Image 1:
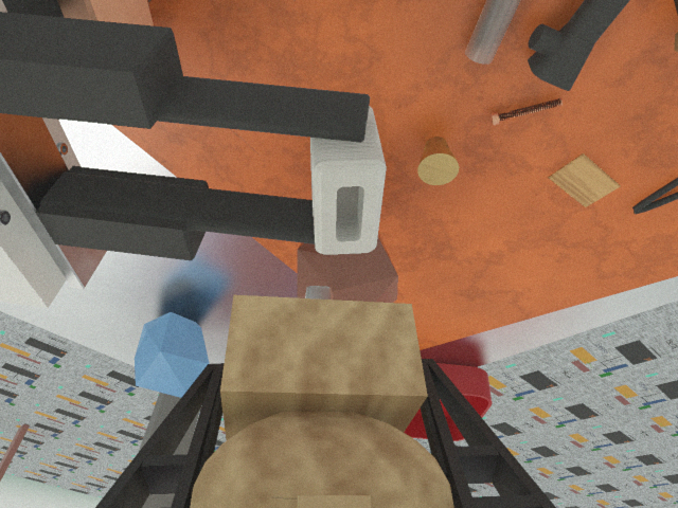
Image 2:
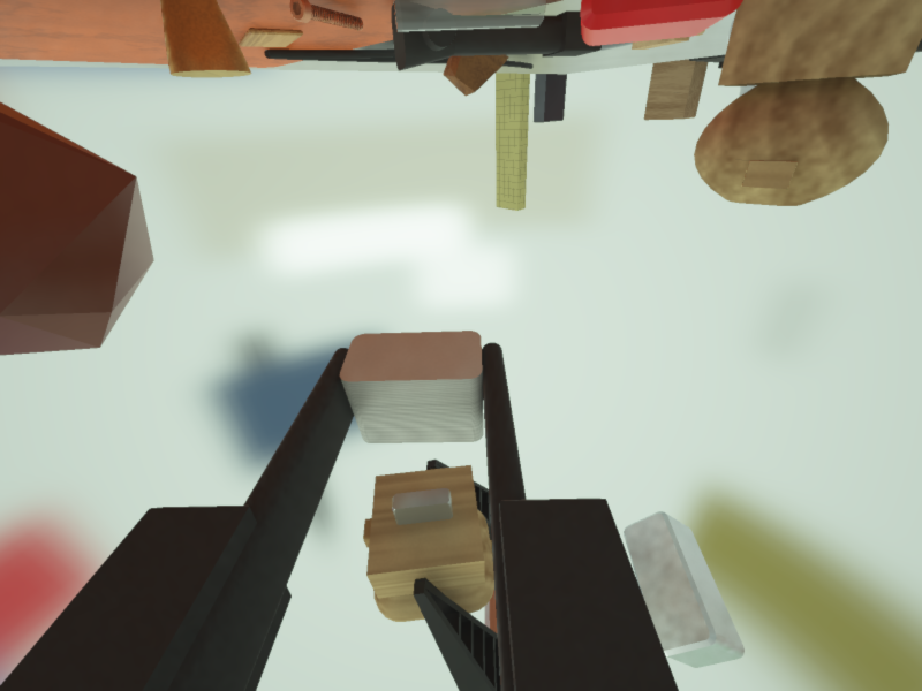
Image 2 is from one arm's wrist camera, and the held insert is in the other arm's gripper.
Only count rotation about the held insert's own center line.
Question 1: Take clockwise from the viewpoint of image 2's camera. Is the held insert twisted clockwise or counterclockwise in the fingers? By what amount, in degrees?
Counterclockwise, 7 degrees

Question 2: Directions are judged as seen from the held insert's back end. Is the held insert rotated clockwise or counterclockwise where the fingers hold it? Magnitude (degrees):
Clockwise, 7 degrees

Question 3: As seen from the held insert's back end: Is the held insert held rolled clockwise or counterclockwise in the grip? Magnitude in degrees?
Clockwise, 7 degrees
